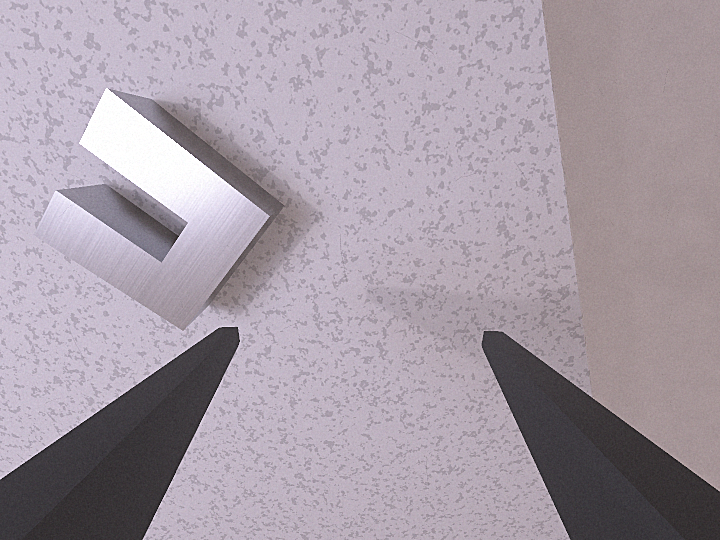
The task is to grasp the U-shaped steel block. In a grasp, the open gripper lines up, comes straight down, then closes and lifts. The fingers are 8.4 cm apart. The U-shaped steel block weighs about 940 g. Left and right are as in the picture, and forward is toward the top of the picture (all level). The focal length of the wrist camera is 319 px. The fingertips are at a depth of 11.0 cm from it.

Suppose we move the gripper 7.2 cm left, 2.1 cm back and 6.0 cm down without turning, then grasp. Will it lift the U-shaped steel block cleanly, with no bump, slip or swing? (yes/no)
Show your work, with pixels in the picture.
Open fingertips: [153, 307] and [306, 310]
Their height above the table: 0.8 cm
Way in: clear.
The fingers overlap it by 2.0 cm from their tips.
They meet a corner or a slope.
That's too steep for friction to hold.
Answer: no
